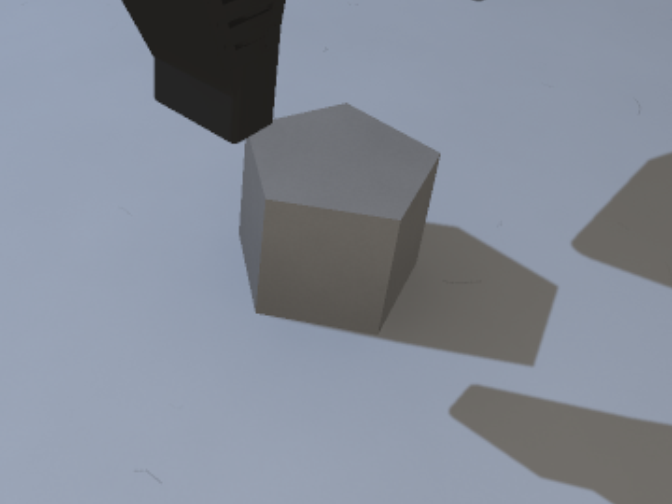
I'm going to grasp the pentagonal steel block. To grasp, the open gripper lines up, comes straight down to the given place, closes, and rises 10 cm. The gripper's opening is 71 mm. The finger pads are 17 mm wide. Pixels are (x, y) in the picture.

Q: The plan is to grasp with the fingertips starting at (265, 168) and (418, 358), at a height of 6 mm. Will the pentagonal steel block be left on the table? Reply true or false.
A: false
